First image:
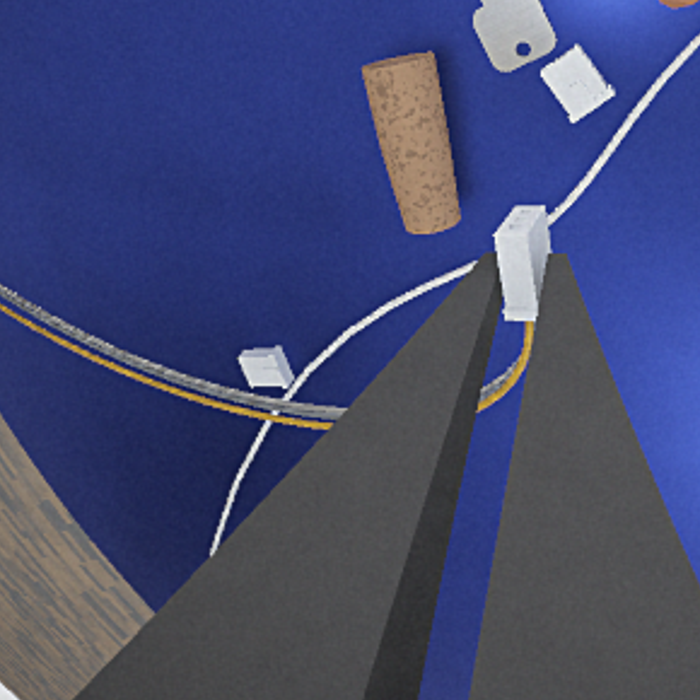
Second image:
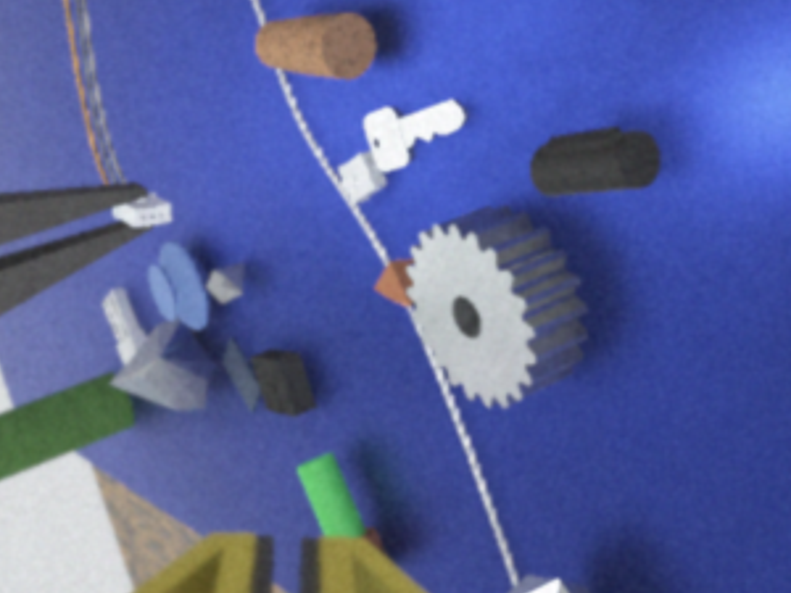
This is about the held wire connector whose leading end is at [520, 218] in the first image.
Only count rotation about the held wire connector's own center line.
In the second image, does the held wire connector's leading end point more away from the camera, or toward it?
toward
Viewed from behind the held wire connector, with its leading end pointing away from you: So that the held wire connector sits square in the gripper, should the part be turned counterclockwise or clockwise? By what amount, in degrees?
10 degrees clockwise
